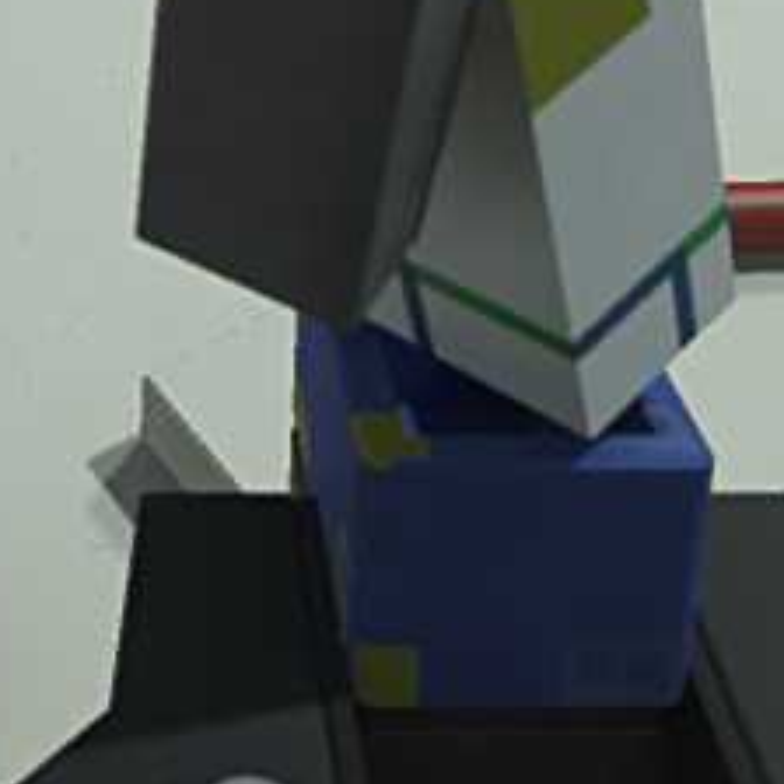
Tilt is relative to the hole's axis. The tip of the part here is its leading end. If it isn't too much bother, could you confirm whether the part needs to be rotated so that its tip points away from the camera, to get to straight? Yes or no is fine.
No

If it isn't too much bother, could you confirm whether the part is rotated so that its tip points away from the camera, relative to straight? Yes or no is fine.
Yes

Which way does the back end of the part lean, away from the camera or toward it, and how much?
Toward the camera, 18 degrees.

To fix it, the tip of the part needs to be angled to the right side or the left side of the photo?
It needs to be angled to the left side.

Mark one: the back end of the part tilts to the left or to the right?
left

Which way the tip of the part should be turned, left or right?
It should be turned to the left.

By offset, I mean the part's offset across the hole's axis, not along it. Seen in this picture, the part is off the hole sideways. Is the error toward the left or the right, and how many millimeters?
Toward the left, 0.7 mm

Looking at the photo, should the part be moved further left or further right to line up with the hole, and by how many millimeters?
Further right, 0.7 mm

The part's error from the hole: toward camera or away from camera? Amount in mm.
Toward camera, 3.4 mm.

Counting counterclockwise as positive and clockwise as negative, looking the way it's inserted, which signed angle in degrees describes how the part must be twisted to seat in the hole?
-38°

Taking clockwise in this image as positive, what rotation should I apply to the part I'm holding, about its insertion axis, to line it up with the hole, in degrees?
+38°
